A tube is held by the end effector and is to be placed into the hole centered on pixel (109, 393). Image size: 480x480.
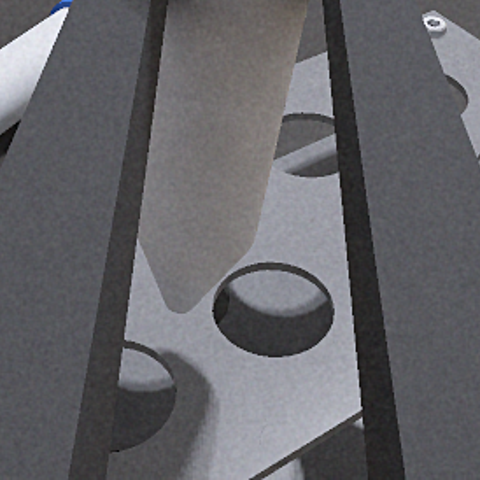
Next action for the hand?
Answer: Tilt the tube's back end 8° to the left, pivoting on its bottom. Move the tube 10 mm to the left and 8 mm nearer to the camera. Then slide it straight in.

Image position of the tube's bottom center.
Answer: (179, 301)

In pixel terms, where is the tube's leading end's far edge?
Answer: (178, 290)

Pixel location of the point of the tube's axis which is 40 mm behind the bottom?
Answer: (224, 63)

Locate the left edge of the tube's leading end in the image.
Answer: (164, 301)

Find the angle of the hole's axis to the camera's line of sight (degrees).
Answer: 39°

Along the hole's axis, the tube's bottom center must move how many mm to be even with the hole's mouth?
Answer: 8 mm

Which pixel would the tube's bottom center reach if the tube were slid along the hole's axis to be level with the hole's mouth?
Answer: (179, 341)

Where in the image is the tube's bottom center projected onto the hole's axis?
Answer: (107, 353)

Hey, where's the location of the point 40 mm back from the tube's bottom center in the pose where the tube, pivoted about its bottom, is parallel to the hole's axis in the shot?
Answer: (177, 60)
